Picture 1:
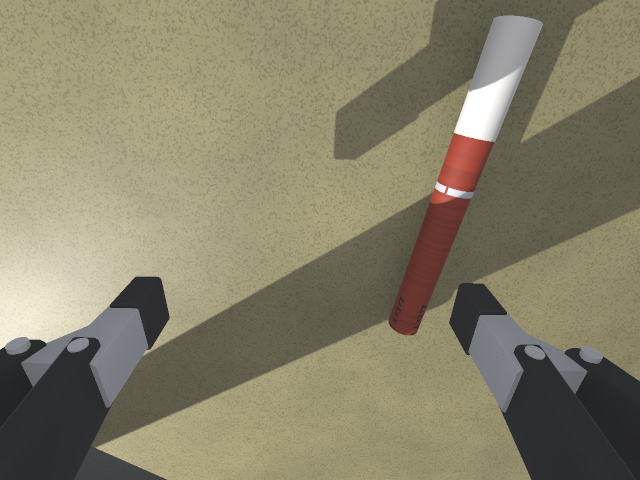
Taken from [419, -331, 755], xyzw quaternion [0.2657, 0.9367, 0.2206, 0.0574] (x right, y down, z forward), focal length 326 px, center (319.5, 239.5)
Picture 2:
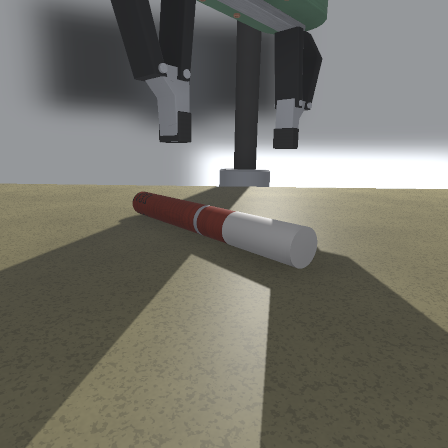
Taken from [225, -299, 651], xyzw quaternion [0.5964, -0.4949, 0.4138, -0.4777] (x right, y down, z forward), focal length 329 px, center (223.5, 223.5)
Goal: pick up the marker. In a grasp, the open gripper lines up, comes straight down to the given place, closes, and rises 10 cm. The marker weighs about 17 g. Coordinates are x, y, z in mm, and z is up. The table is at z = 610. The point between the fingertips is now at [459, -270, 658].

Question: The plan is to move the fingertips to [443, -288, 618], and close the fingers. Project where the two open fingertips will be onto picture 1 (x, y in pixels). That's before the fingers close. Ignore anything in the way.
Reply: [203, 199] and [438, 205]

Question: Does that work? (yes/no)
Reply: no

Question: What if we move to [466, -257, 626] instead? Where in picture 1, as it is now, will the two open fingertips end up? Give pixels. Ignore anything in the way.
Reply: [204, 282] and [425, 286]
